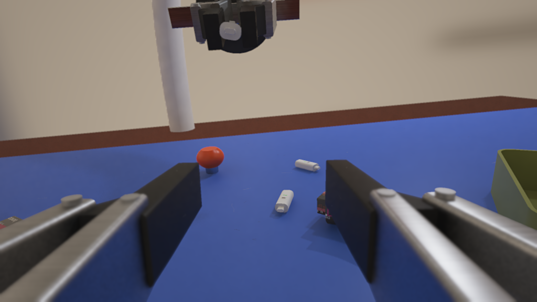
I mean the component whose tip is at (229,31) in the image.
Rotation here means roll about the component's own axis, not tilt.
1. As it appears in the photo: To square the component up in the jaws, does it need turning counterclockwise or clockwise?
counterclockwise
